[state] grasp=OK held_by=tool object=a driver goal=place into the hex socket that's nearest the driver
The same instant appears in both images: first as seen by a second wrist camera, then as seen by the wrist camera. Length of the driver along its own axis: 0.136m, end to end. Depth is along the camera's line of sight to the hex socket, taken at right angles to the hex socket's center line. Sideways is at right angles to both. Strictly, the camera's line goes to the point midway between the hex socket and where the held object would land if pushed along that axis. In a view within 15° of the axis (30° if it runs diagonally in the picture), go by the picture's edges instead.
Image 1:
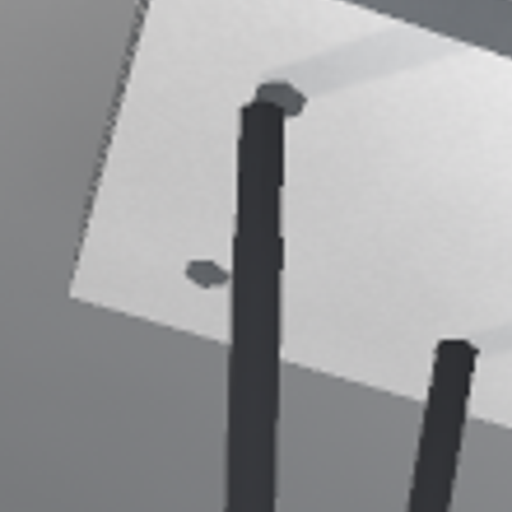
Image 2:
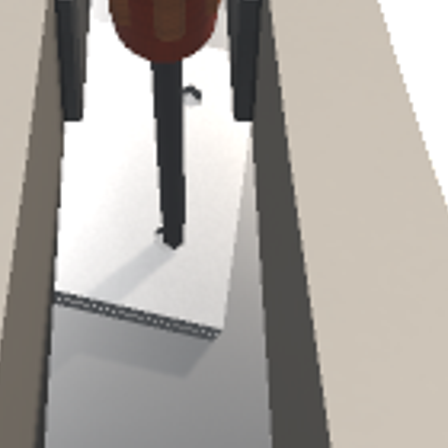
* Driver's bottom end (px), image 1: (261, 113)
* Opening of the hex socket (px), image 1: (279, 100)
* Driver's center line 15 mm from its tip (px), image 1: (256, 303)
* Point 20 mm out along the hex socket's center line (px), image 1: (235, 344)
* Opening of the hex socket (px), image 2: (166, 238)
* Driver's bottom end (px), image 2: (174, 237)
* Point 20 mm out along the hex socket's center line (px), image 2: (182, 203)
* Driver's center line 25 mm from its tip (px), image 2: (172, 187)
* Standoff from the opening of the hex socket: 1.5 mm
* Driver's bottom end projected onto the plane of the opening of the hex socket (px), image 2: (173, 240)
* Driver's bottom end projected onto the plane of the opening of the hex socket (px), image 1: (265, 95)
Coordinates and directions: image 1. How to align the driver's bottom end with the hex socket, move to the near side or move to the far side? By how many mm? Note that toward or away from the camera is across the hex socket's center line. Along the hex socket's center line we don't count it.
0.2 mm to the far side
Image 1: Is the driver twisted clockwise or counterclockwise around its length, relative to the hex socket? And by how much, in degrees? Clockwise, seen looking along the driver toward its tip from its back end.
Can't tell exactly from this view: probably between 8 degrees clockwise and 23 degrees counterclockwise. I'd look again from closer, or from another side.
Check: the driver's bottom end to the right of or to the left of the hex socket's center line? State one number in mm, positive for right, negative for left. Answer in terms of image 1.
-1.2
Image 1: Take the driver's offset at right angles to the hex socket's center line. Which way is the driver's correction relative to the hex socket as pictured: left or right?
Right
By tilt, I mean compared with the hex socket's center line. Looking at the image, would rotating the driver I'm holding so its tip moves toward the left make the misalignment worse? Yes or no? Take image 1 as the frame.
Yes
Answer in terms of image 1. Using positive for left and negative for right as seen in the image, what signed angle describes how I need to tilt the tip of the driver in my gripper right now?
-9°
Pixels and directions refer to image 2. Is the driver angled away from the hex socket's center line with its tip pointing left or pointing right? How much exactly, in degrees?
8 degrees right
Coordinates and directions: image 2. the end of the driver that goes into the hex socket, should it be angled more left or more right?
left
